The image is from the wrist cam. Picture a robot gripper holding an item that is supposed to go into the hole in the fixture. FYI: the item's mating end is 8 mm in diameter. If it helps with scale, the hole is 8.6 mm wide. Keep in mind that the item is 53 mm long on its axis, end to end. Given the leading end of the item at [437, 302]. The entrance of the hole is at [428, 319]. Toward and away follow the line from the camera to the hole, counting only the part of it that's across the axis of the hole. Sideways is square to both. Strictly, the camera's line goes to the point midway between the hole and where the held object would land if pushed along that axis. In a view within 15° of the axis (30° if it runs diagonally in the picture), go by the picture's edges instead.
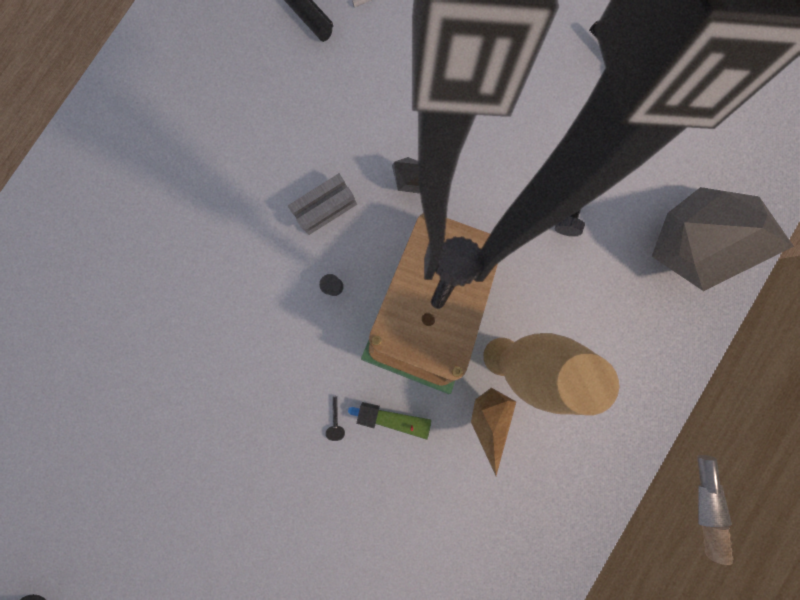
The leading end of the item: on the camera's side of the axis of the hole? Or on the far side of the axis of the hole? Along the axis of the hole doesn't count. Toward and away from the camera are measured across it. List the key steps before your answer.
Tip at [437, 302], hole at [428, 319]
Gap along the axis ≈ 24.1 mm
Pushed straight in, it lands at [429, 315]
Its miss has a component of 3.9 px away from the camera
Scale that way ≈ 1.54 px/mm
Offset = 3.9 / 1.54 = 2.5 mm
Final answer: far side

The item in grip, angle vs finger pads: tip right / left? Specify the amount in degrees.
0°

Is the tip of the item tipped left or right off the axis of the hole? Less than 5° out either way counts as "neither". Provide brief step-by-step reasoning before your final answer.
Tip at [437, 302]
50 mm back along its center line: [459, 260]
If it were straight, that would be at [462, 260]
The difference has a component of 2.8 px left
At about 2.51 px/mm, that's 2.8 / 2.51 = 1.1 mm
Its back end leans asin(1.1 / 50) = 1° that way, so its tip points right
Final answer: neither
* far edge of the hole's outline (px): [431, 313]
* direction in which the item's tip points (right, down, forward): [-0.05, 0.34, 0.94]
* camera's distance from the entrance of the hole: 20.3 cm
